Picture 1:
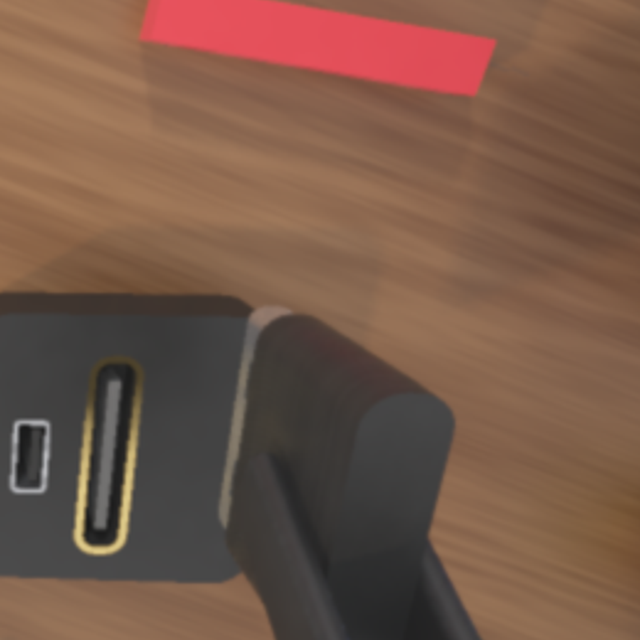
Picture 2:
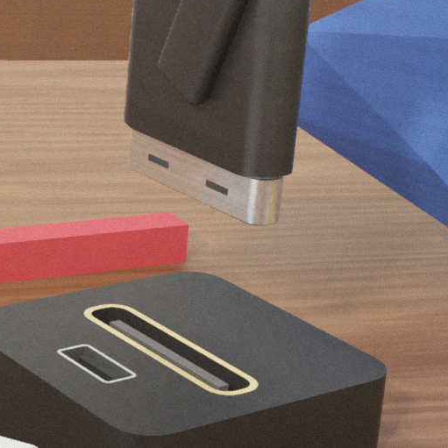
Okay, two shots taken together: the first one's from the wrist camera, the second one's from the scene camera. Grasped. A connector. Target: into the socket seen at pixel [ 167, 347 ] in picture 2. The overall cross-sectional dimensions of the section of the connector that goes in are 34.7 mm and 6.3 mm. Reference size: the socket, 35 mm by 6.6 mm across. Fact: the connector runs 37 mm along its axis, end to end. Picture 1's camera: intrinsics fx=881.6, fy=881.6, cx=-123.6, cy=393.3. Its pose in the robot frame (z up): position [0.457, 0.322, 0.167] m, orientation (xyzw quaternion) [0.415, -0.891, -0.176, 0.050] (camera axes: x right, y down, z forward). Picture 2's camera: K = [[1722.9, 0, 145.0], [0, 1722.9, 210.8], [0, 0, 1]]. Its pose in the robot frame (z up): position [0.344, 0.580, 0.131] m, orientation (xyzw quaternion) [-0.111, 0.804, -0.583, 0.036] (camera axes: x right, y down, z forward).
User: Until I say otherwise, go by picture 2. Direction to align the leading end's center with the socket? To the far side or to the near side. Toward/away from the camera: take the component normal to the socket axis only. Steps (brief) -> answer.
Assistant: Picture 2: leading end at (200, 193), socket at (167, 347)
Picture 1: leading end at (253, 421), socket at (108, 458)
Let g be the gap along the axis, d the offset away from picture 2's camera, and s the offset to the right in picture 2
s ≈ 3.1 mm
In picture 2 it looks 25.2 mm out along the axis: 0.92 g + 0.39 d = 25.2
In picture 1 it looks 21.2 mm across the axis (right is positive): 0.91 d + 0.41 s = 21.2
Solving: g = 18.1 mm, d = 21.9 mm
=> near side
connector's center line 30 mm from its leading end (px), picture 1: (347, 521)
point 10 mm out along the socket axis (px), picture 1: (119, 485)
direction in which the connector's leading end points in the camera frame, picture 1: [0.04, -0.35, 0.94]
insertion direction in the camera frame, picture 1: [0.06, -0.35, 0.93]
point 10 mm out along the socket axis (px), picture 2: (172, 286)
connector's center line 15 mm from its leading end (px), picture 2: (208, 103)
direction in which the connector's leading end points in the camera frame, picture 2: [-0.08, 0.95, 0.31]
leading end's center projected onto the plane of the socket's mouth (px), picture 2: (191, 297)
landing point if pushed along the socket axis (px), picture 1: (216, 379)
